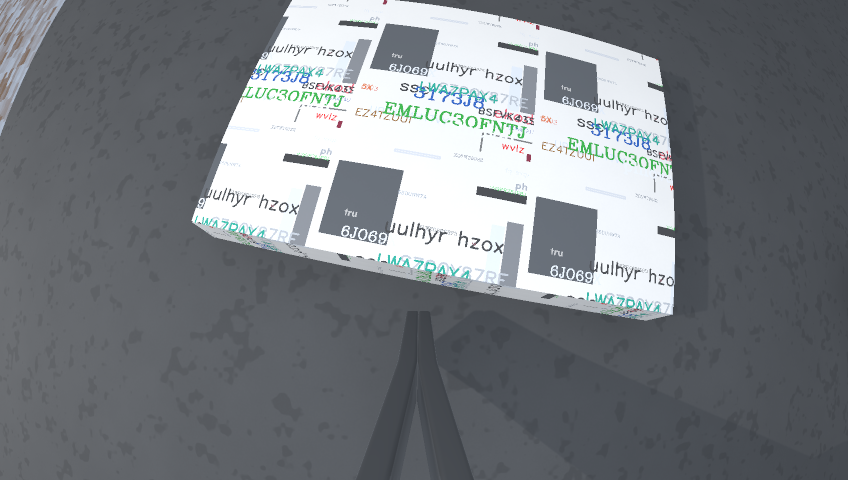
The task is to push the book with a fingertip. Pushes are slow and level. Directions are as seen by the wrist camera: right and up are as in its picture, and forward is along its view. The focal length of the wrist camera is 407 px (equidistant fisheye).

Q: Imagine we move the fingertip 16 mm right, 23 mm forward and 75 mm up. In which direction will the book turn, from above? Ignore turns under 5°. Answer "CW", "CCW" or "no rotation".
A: no rotation

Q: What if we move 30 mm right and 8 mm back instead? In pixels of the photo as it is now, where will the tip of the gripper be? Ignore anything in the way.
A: (501, 337)
